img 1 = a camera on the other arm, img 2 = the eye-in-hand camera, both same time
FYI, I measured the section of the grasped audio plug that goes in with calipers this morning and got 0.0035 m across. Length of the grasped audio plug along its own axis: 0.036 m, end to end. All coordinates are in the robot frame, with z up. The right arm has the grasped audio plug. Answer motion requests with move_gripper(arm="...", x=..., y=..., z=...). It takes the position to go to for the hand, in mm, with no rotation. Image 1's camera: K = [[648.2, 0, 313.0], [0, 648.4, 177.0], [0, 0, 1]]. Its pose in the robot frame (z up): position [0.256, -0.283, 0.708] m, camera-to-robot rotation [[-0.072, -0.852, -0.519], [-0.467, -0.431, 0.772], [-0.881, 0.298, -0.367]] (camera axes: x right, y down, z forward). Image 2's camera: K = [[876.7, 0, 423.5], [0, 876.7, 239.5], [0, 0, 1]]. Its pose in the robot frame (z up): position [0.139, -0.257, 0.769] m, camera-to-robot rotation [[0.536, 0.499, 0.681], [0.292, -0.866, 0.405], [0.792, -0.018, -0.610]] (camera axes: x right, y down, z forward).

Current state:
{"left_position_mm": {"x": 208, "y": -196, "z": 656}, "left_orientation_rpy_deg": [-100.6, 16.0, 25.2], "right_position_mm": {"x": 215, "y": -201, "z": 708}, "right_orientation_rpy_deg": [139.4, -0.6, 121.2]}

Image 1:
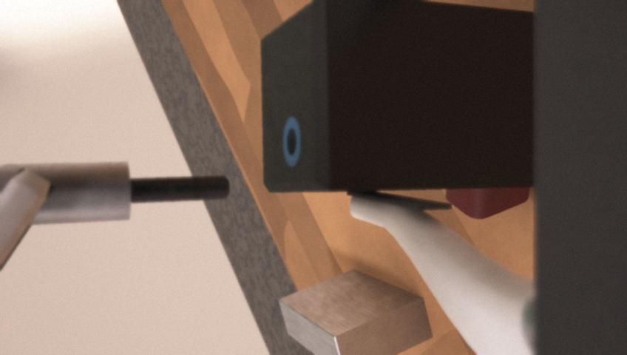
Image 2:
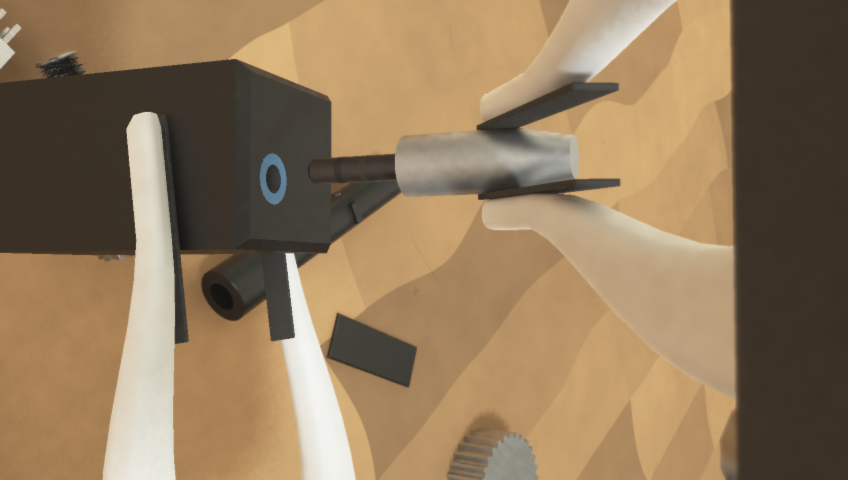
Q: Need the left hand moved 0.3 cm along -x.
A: move_gripper(arm="left", x=205, y=-196, z=656)

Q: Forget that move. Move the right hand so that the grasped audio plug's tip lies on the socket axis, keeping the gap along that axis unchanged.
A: move_gripper(arm="right", x=221, y=-198, z=706)
